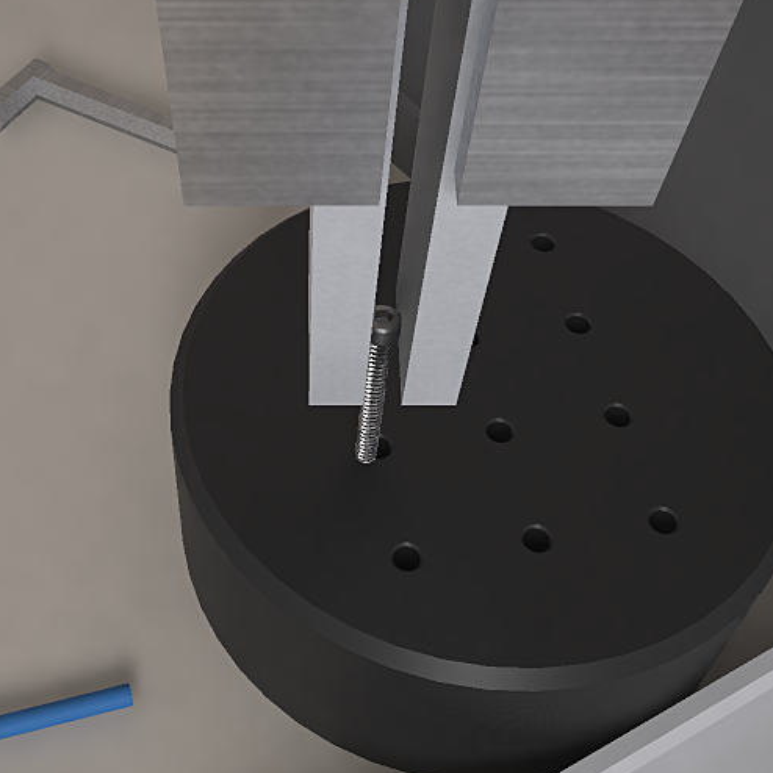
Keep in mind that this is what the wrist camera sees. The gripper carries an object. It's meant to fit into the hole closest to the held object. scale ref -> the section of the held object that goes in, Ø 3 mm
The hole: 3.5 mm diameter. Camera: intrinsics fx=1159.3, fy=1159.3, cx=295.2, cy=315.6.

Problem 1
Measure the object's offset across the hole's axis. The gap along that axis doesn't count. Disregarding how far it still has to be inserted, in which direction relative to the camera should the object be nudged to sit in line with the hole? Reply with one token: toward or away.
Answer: away
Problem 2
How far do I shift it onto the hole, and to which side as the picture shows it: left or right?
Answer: 2 mm to the right
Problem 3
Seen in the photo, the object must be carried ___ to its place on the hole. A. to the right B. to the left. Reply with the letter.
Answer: A
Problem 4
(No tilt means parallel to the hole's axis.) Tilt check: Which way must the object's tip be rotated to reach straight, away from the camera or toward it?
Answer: The tip must be rotated 3° away from the camera.
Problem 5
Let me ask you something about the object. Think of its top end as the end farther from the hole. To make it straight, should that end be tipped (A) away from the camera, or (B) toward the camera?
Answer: B
